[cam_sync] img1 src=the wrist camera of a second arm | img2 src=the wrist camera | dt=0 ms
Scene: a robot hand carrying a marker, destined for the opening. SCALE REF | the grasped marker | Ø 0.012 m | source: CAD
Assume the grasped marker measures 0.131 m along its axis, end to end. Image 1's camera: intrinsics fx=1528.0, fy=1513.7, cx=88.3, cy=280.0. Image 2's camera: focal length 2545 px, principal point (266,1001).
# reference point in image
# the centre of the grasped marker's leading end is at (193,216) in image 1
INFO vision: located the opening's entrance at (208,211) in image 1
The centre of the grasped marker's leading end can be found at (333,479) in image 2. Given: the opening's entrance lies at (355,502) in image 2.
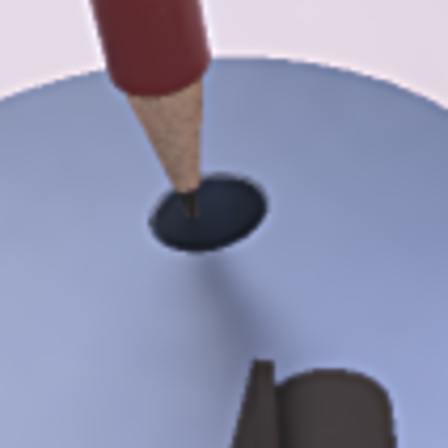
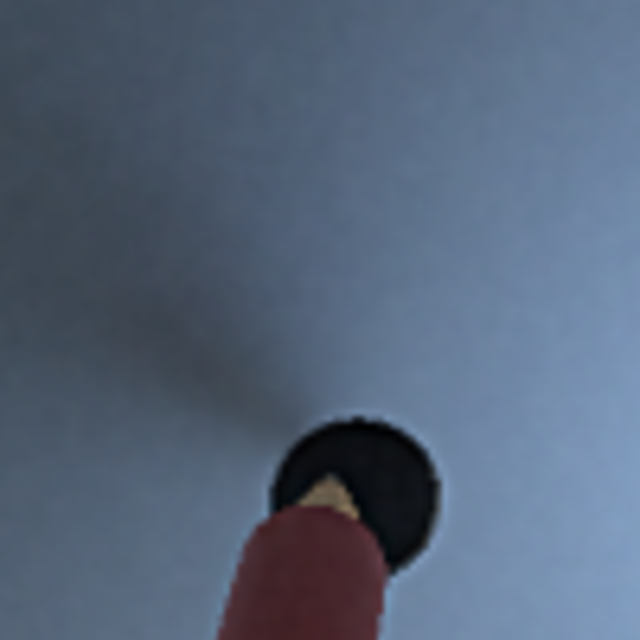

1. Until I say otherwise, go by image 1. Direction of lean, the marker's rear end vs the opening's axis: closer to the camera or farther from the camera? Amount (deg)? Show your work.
If it were straight, the marker would be seen about 51° from end-on
It's seen about 43° from end-on
Its rear end leans 51 - 43 = 8° closer to the camera, so its leading end points farther from the camera
=> 8 degrees closer
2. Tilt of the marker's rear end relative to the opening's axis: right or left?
right
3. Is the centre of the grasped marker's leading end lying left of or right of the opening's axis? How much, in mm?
2.0 mm left
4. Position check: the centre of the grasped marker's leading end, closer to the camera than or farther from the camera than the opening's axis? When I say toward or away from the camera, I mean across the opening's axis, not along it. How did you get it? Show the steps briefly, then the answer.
Image 1: leading end at (193,216), opening at (208,211)
Image 2: leading end at (333,479), opening at (355,502)
Let g be the gap along the axis, d the offset away from image 1's camera, and s the offset to the right in image 1
s ≈ -2.0 mm
In image 1 it looks -0.2 mm out along the axis: 0.77 g + 0.63 d = -0.2
In image 2 it looks -1.4 mm across the axis (right is positive): 0.83 d - 0.56 s = -1.4
Solving: g = 2.2 mm, d = -3.0 mm
=> closer
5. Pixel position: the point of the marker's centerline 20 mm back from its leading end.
(168,102)
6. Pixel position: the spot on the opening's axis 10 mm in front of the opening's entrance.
(192,151)
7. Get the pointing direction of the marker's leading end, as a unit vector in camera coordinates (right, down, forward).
[0.20, 0.64, 0.74]
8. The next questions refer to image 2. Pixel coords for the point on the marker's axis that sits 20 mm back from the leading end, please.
(317,550)
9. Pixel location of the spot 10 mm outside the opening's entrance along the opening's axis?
(363,539)
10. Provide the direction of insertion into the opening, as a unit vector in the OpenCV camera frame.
[-0.04, -0.49, 0.87]
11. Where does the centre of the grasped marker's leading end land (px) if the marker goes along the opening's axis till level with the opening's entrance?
(331,471)
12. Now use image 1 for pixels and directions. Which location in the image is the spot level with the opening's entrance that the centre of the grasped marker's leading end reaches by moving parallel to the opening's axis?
(196,230)
